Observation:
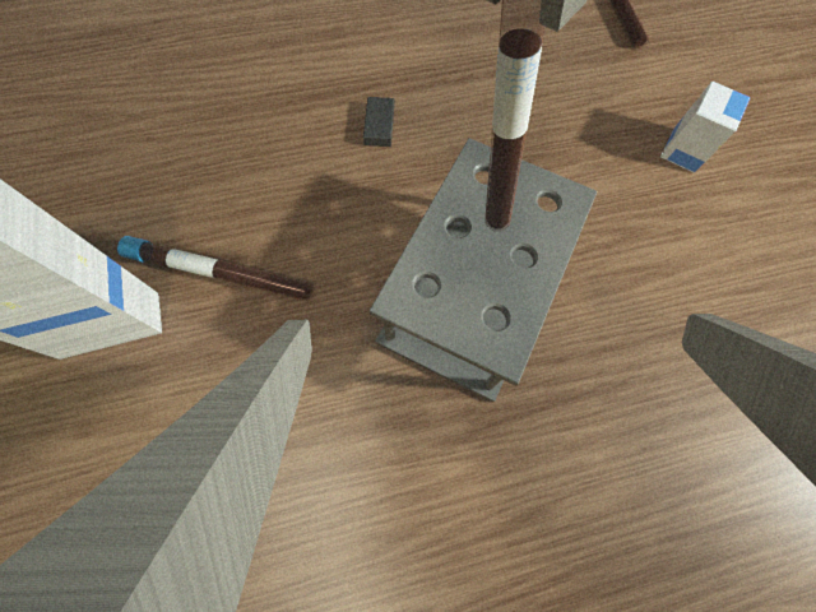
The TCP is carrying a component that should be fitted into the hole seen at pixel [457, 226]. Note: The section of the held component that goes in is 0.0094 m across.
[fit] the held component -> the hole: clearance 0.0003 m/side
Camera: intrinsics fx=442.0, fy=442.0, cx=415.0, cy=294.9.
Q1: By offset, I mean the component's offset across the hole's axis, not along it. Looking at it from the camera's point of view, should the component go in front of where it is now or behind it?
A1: behind
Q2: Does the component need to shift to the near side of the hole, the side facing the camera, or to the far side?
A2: far
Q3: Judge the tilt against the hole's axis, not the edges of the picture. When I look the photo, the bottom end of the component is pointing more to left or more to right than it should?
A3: right
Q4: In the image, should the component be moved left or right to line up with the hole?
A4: Left
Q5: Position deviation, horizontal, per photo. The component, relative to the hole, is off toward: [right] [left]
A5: Right
